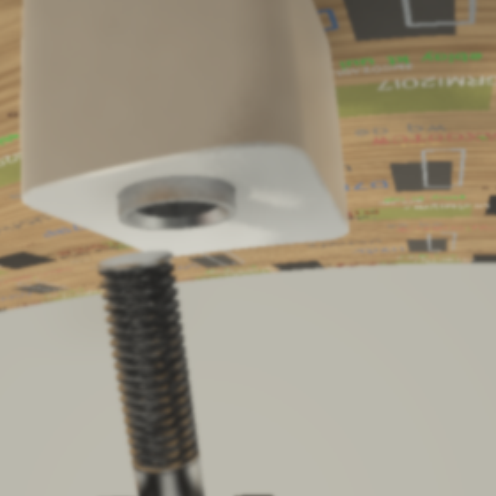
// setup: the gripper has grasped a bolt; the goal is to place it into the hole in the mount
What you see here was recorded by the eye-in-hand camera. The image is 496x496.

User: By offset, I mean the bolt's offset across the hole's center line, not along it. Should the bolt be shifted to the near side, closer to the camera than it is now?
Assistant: No
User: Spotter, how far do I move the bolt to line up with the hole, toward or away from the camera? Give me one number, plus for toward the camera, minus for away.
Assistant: -2.0 mm
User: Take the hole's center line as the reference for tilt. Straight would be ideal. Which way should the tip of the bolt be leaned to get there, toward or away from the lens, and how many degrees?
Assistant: Away from the lens, 21°
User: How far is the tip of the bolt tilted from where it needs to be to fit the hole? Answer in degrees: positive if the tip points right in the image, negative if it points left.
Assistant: -5°
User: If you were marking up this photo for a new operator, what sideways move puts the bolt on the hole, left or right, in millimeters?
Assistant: Right, 9.0 mm
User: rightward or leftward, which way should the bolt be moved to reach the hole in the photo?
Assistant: rightward
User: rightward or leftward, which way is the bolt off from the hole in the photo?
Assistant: leftward
